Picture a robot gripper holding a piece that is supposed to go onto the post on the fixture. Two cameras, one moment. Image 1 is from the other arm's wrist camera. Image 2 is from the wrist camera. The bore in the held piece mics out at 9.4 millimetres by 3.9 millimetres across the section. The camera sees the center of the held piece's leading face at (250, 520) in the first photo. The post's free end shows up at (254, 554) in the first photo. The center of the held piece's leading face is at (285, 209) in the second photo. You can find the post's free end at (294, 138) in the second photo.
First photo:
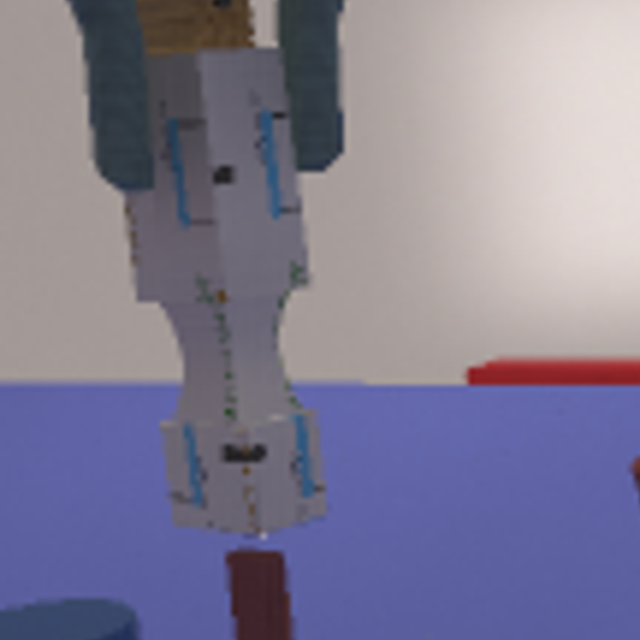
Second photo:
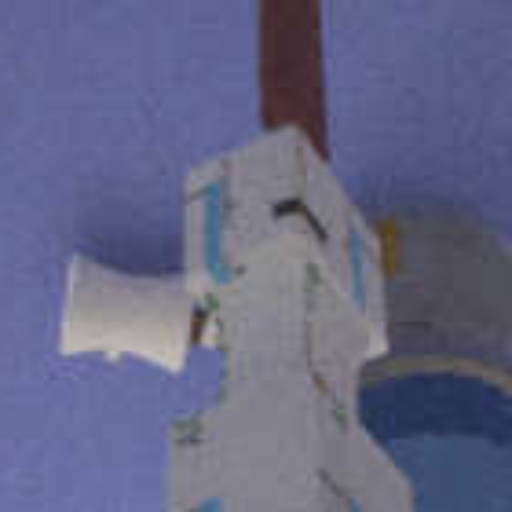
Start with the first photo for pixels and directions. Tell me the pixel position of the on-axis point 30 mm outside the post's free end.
(226, 315)
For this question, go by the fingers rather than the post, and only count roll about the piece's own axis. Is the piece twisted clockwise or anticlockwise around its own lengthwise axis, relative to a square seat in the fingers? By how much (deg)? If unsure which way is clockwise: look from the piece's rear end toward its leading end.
27° anticlockwise
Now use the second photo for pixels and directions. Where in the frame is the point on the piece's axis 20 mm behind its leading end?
(290, 372)
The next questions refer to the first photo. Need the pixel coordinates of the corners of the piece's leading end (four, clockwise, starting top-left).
(170, 526), (241, 504), (331, 514), (259, 537)
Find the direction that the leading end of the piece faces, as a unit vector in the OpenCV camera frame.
[0.09, 0.99, 0.13]
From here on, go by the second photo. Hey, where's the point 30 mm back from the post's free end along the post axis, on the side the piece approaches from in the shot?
(304, 389)
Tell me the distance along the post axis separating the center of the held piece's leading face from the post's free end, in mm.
3
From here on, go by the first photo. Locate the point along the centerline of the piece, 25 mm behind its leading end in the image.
(227, 326)
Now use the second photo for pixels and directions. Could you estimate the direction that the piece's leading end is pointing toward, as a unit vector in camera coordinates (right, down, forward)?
[-0.04, -0.85, 0.53]
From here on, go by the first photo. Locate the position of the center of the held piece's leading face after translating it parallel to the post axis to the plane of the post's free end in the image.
(253, 543)
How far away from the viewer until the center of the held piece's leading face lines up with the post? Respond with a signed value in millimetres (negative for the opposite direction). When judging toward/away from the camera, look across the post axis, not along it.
-6
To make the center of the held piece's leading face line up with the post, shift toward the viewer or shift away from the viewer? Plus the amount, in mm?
6 mm toward
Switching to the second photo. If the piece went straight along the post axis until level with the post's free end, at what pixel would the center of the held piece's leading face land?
(284, 187)
